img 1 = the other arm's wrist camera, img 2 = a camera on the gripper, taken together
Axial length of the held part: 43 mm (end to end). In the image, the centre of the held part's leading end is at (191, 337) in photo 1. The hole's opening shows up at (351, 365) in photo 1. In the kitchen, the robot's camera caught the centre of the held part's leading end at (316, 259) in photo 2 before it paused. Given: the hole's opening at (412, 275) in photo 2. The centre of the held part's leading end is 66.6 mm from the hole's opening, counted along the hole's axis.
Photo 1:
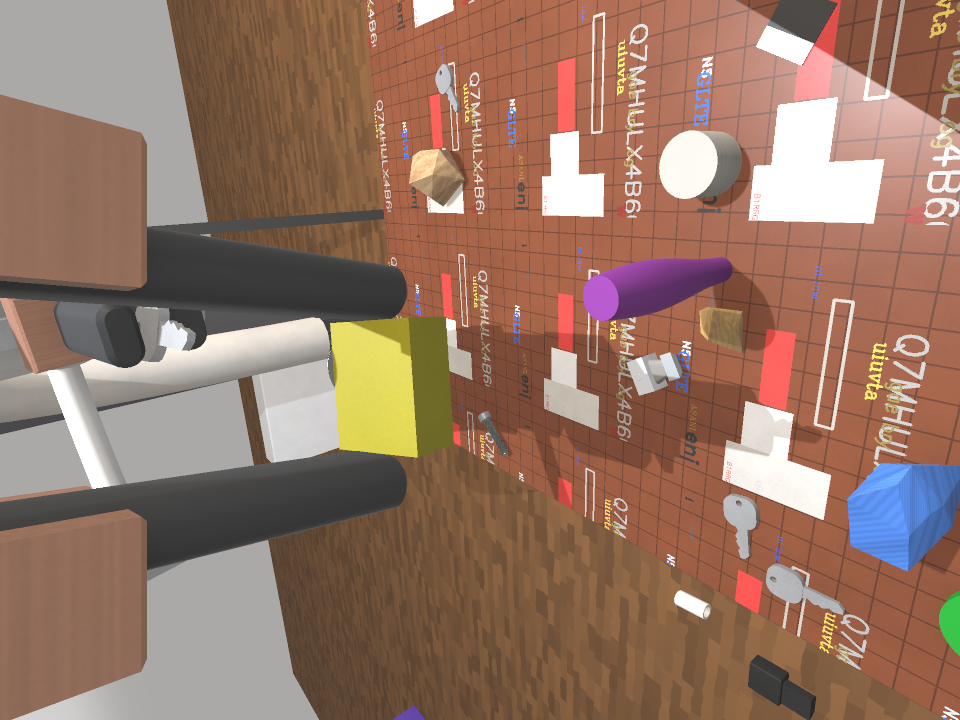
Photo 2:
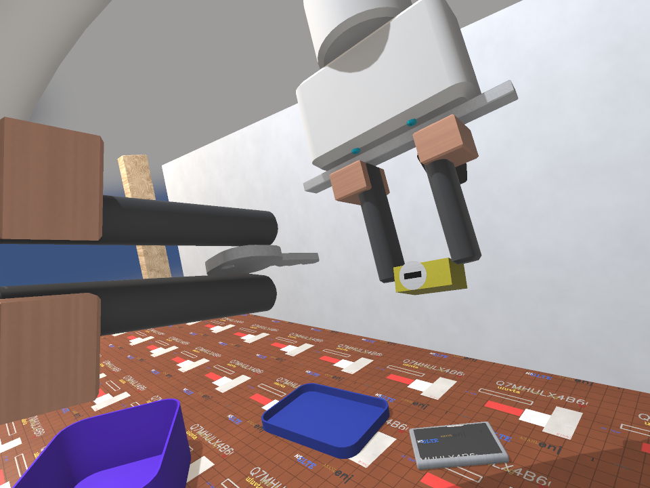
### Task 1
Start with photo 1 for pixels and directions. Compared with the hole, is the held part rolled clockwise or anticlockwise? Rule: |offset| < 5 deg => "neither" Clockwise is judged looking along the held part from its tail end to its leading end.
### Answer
Anticlockwise

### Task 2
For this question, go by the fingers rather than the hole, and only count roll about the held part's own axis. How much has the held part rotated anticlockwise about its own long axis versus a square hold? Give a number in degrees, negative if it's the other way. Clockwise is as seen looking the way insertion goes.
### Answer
20

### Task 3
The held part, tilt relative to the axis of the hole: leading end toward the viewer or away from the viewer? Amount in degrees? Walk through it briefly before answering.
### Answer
Leading end at (191, 337)
30 mm back along its center line: (153, 330)
If it were straight, that would be at (141, 340)
The difference has a component of 12.5 px away from the viewer
At about 3.13 px/mm, that's 12.5 / 3.13 = 4.0 mm
Its tail end leans asin(4.0 / 30) = 8° that way, so its leading end points toward the viewer
=> Toward, 8 deg

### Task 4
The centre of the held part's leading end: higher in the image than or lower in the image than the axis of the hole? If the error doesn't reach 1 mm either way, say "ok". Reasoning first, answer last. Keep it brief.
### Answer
Leading end at (191, 337), hole at (351, 365)
Gap along the axis ≈ 66.6 mm
Pushed straight in, it lands at (347, 327)
Its miss has a component of 38.3 px toward the top of the picture
Scale that way ≈ 4.21 px/mm
Offset = 38.3 / 4.21 = 9.1 mm
=> Higher

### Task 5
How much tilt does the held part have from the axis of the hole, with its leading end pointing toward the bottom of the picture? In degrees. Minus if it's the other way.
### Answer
7

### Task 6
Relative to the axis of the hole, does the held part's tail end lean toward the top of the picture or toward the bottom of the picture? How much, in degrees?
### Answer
Up, 7 deg
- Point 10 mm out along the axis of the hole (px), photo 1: (322, 365)
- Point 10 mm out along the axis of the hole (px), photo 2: (403, 273)
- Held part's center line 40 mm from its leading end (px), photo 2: (224, 261)
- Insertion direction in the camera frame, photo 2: [0.61, 0.17, 0.78]
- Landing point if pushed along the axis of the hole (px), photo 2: (396, 277)

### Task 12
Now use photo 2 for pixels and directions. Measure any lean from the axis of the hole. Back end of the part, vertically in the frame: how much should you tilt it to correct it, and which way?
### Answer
10°, up

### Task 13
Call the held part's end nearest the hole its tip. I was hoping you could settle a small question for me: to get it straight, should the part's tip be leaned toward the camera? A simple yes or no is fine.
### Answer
No

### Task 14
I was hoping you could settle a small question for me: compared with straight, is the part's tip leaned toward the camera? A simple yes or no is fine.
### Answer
Yes
